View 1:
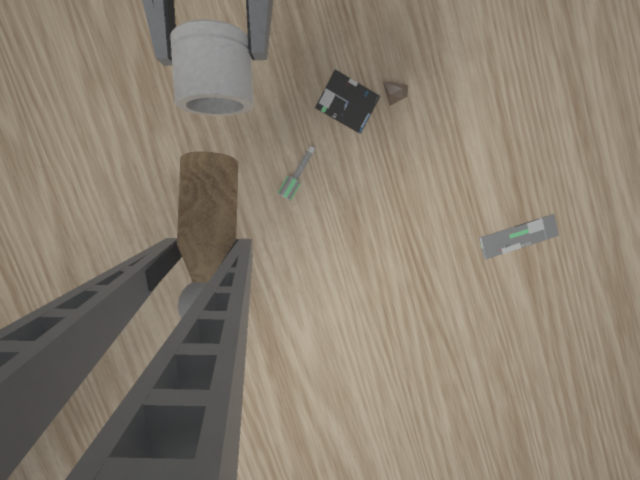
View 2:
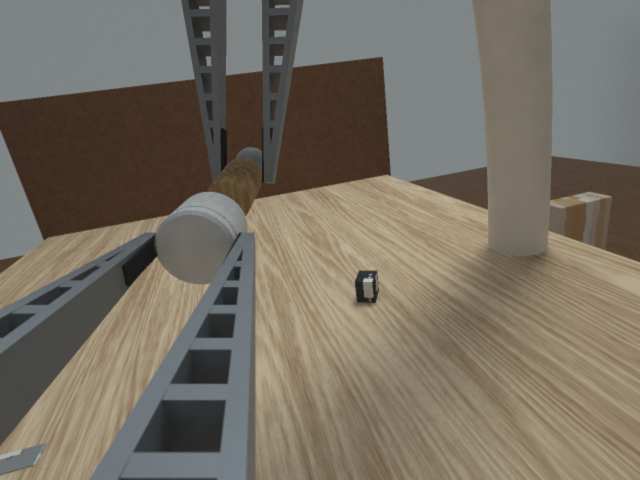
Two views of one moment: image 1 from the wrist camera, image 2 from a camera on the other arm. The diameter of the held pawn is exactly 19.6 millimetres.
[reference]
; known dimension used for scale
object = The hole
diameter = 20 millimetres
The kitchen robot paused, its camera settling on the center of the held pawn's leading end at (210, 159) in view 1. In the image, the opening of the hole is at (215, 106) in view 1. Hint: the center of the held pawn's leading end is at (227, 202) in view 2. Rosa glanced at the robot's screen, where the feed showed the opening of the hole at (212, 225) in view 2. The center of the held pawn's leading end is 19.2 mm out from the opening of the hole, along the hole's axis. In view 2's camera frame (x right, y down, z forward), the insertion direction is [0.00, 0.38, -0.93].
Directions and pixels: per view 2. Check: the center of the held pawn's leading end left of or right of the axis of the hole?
right
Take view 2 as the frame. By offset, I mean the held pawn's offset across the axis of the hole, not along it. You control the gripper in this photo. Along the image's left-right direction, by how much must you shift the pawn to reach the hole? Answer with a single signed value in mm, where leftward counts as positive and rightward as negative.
+1.9 mm
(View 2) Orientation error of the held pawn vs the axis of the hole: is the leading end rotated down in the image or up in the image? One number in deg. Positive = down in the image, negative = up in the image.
8
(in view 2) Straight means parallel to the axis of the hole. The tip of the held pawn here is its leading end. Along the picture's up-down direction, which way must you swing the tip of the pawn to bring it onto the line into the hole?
Upward
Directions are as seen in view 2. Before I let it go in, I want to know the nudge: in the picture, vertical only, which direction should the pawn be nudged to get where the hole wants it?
Down
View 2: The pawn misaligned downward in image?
No
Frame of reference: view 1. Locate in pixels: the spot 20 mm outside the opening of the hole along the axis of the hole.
(218, 162)
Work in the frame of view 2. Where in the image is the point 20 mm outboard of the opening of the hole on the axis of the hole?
(224, 209)
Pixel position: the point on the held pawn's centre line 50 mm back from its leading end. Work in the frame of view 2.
(251, 164)
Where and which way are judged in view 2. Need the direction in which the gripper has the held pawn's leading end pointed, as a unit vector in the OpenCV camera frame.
[-0.05, 0.50, -0.87]
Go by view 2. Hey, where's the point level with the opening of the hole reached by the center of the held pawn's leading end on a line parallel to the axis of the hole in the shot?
(216, 216)
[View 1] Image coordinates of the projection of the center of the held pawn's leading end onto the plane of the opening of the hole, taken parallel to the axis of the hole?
(206, 103)
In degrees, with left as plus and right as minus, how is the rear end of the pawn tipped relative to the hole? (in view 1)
+5°
